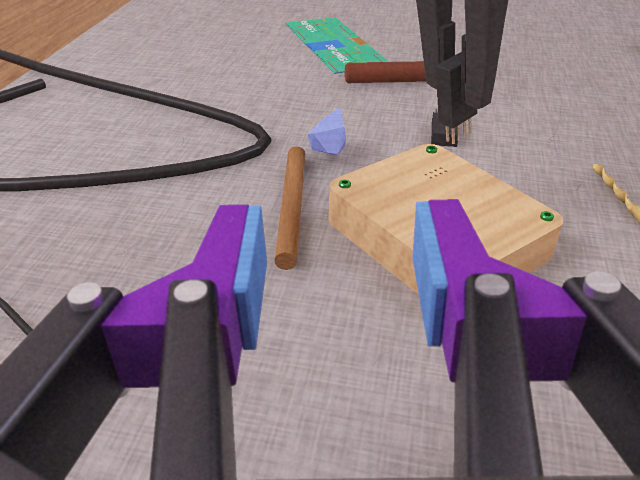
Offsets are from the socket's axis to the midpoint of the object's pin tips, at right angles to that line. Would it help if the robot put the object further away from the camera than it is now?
Yes

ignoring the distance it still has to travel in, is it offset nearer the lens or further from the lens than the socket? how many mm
nearer the lens, 10 mm

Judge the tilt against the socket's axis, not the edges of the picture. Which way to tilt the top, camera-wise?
Away from the camera.

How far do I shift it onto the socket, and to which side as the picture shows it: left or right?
6 mm to the left

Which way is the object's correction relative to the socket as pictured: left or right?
Left

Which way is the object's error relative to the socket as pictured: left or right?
Right

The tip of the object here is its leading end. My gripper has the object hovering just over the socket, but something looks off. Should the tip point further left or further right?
Further left.

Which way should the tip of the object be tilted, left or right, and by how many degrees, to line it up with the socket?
Left, 10 degrees

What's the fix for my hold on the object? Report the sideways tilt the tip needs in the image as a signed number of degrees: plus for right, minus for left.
-10°
